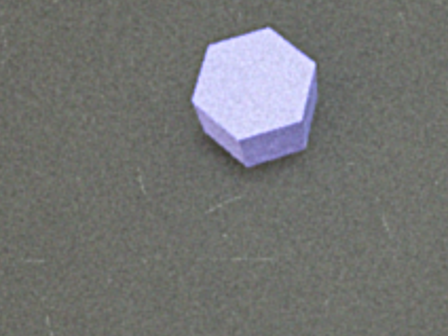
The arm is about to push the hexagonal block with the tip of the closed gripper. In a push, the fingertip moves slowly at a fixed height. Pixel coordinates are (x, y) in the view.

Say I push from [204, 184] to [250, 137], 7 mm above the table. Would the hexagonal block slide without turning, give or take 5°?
No
